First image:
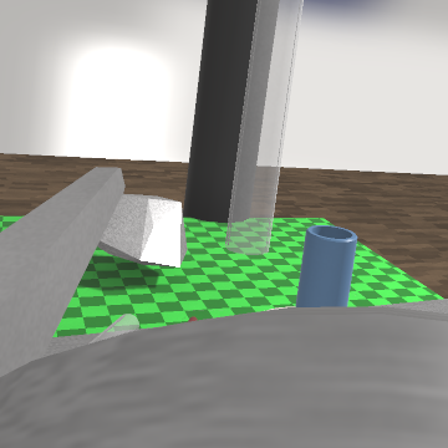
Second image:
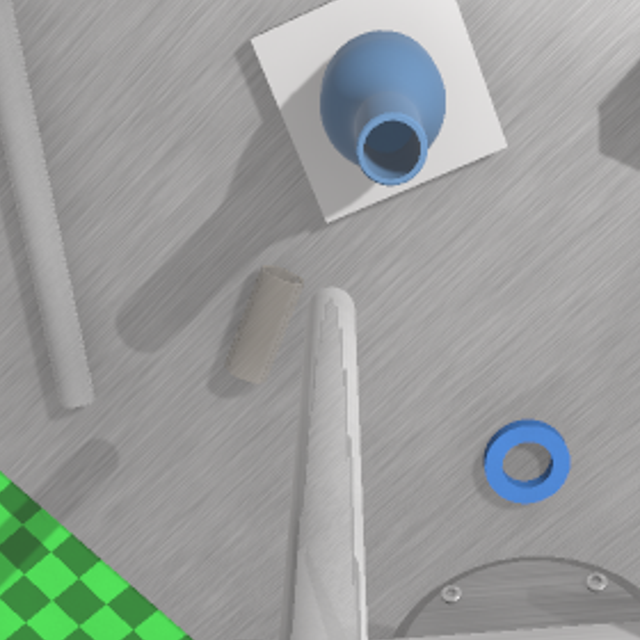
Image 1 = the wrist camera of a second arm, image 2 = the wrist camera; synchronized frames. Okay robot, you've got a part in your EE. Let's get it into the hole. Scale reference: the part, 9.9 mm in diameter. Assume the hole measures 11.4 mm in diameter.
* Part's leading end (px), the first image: [246, 248]
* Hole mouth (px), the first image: [332, 232]
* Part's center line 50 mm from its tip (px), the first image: [276, 28]
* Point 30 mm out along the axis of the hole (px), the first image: [347, 124]
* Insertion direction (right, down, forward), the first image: [-0.14, 0.99, 0.10]
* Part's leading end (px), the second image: [331, 310]
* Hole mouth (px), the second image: [391, 150]
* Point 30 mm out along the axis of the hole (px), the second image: [397, 179]
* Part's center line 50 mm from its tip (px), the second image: [329, 386]
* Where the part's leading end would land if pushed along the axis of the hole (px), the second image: [331, 308]
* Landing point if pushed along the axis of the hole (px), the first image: [246, 254]
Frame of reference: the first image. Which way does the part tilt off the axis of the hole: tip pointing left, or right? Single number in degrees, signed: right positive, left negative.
-0.3
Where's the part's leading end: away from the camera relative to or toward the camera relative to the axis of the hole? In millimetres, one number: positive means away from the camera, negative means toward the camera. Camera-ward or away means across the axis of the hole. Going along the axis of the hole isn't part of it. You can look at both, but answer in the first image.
-27.6
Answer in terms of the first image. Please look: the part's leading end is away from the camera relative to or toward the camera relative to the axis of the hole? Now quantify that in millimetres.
Toward, 27.6 mm
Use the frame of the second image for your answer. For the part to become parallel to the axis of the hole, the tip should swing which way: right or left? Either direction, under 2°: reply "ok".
ok
